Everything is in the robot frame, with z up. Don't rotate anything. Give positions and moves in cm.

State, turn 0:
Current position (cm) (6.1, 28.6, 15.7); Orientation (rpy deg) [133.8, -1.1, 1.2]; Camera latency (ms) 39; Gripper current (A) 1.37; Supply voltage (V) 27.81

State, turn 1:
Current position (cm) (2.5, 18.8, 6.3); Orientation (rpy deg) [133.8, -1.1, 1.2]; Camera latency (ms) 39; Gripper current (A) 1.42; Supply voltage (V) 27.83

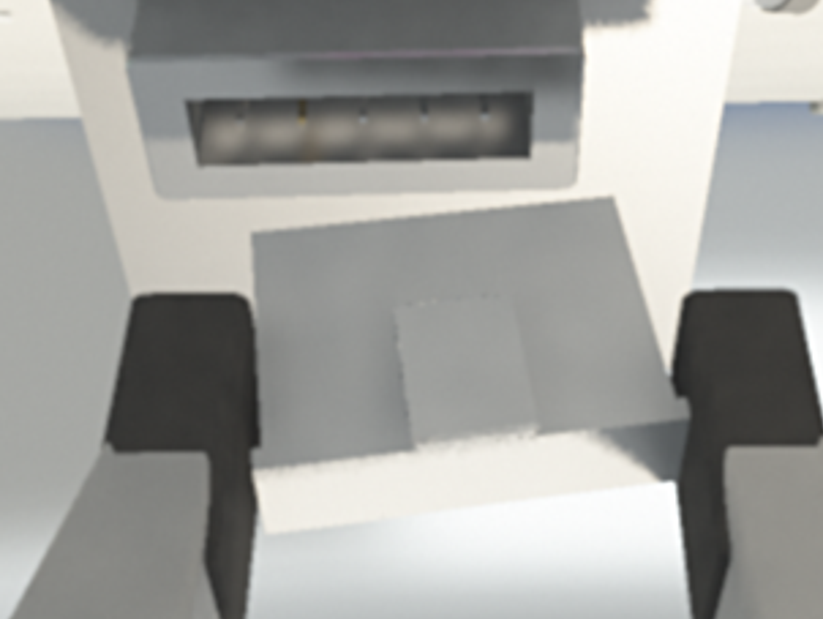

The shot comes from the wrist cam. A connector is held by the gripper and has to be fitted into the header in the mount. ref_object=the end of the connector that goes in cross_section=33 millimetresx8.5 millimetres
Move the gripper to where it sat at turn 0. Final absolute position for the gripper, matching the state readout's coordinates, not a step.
(6.1, 28.6, 15.7)
